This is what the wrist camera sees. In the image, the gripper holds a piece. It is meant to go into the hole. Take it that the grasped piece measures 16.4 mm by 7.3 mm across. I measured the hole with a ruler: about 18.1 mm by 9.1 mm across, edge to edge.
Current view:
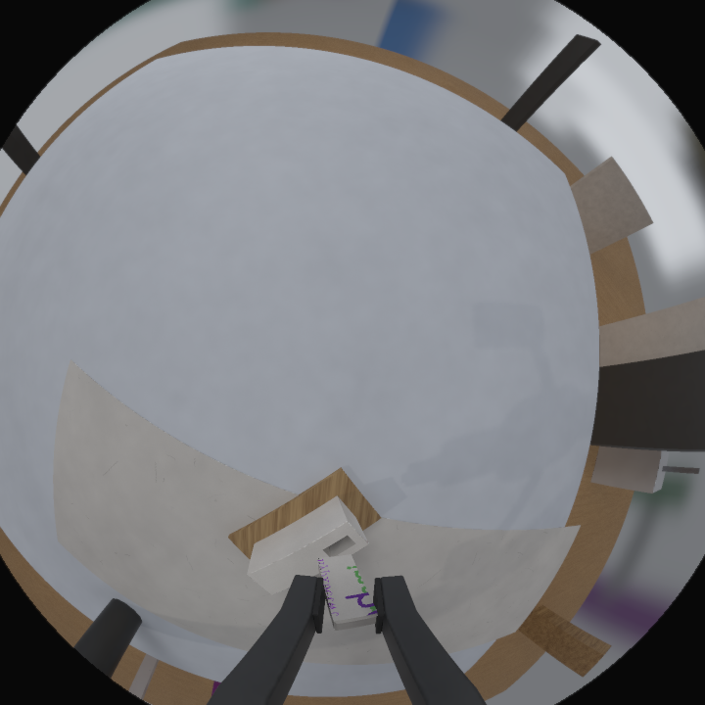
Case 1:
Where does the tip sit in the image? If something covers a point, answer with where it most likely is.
[334, 560]

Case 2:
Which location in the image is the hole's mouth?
[339, 547]

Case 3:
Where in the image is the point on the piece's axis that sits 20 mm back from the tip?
[343, 587]

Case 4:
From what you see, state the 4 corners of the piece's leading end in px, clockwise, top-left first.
[319, 558], [348, 554], [348, 562], [319, 565]

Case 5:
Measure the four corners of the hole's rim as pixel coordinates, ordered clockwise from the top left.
[322, 550], [347, 535], [355, 543], [331, 558]

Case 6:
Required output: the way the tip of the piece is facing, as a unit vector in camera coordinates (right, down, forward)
[-0.25, 0.07, 0.97]

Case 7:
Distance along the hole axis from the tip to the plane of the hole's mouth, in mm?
26 mm

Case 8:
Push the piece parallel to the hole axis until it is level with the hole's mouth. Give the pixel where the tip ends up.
[327, 534]

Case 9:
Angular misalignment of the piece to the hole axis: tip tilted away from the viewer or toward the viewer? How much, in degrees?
3.8° toward

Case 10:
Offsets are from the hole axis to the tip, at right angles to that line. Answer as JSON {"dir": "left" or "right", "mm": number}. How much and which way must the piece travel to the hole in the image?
{"dir": "right", "mm": 5}

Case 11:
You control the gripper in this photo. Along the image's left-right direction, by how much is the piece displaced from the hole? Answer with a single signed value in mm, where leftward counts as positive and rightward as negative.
+5 mm

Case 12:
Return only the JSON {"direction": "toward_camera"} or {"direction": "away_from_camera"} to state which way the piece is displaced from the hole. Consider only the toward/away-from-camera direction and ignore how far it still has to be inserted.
{"direction": "toward_camera"}

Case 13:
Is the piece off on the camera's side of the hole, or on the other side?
the camera's side

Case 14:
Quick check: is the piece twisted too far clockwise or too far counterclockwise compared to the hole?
clockwise

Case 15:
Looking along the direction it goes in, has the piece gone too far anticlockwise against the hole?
No

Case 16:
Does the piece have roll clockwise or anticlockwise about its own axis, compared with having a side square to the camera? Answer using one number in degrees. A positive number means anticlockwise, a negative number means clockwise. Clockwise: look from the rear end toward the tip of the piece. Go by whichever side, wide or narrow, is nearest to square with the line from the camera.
-10.0
